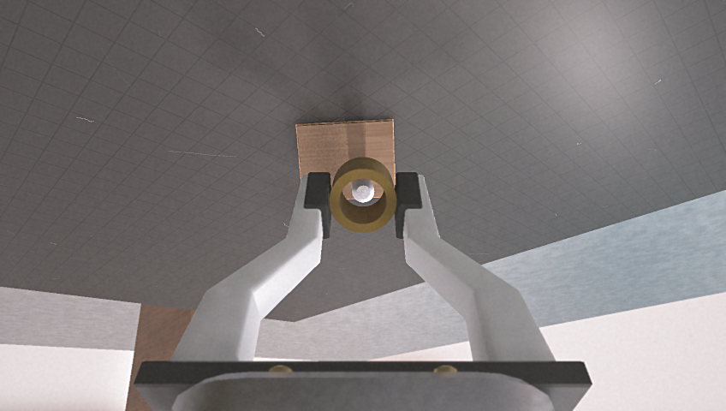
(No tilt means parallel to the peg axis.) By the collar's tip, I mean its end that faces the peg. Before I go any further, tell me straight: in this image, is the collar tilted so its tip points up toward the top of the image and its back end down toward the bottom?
Yes
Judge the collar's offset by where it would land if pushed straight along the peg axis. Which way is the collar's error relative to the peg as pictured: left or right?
Left
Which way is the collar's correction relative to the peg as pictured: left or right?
Right
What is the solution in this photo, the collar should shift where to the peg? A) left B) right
B
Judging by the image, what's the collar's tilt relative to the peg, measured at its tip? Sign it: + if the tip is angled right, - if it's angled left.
3°
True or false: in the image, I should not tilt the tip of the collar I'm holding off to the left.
False
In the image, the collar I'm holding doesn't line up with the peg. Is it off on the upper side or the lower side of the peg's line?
upper
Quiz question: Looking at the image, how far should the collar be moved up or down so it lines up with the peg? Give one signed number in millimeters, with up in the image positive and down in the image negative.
-6.2 mm
